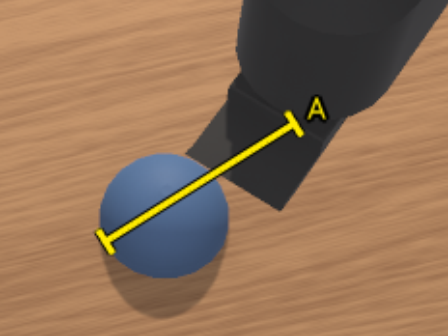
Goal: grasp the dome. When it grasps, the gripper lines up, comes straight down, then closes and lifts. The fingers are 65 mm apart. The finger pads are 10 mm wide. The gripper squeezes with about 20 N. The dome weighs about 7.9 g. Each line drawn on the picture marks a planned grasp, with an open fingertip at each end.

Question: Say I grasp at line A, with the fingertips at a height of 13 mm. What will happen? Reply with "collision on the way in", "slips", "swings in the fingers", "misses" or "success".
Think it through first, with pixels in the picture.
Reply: Open fingertips: [105, 241] and [294, 123]
Way in: clear.
The fingers overlap it by 6 mm from their tips.
They meet a corner or a slope.
That's too steep for friction to hold.
Answer: slips
